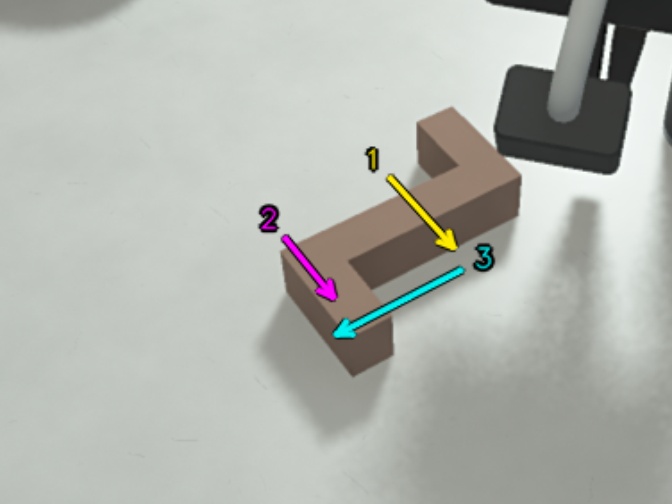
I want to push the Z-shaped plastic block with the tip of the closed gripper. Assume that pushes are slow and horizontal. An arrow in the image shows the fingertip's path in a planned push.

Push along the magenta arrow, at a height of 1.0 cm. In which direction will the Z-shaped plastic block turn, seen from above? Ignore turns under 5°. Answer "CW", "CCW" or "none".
CCW
